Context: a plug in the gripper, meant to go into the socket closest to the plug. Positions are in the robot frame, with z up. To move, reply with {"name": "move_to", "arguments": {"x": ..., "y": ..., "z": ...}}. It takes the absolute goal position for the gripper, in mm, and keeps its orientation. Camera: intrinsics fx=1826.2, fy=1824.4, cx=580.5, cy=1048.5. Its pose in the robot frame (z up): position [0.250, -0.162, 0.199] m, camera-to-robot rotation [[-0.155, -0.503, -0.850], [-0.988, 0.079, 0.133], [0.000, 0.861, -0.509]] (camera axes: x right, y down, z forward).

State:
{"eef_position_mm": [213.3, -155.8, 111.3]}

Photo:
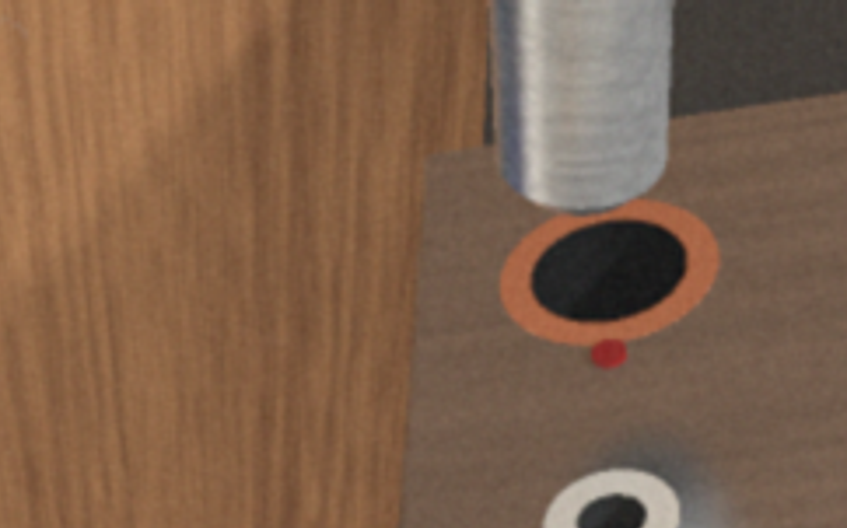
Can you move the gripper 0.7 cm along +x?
{"name": "move_to", "arguments": {"x": 220.3, "y": -155.8, "z": 111.3}}

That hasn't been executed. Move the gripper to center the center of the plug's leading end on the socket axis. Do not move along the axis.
{"name": "move_to", "arguments": {"x": 213.3, "y": -155.9, "z": 105.3}}
